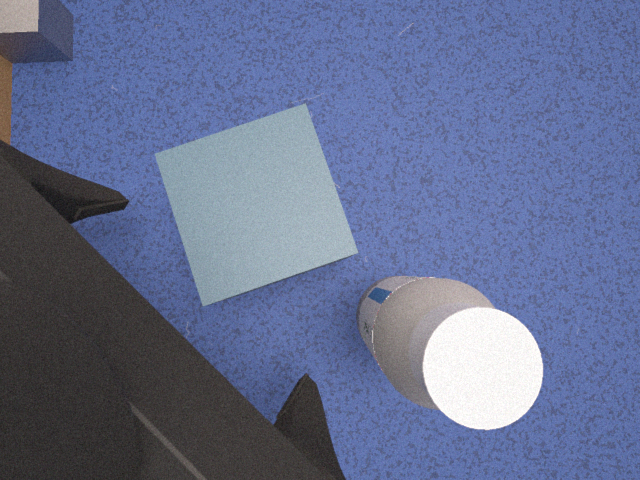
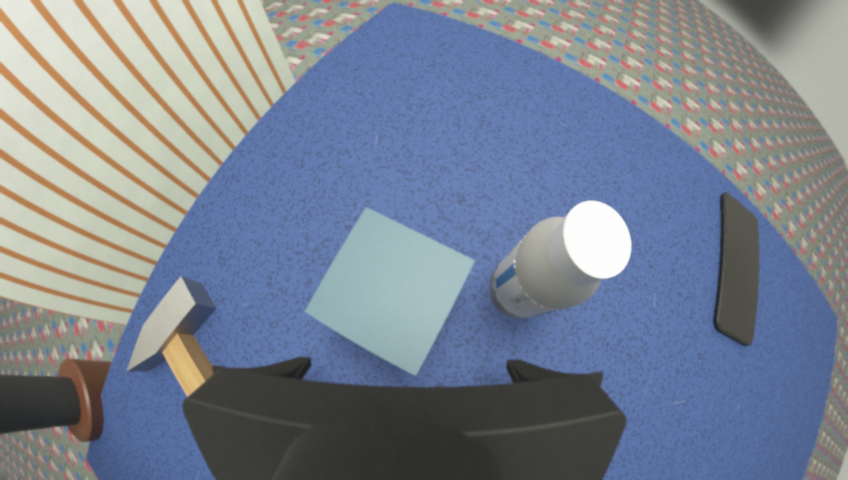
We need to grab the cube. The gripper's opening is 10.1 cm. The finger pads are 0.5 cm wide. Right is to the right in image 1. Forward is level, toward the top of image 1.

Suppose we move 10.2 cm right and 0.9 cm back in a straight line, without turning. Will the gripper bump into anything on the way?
Yes
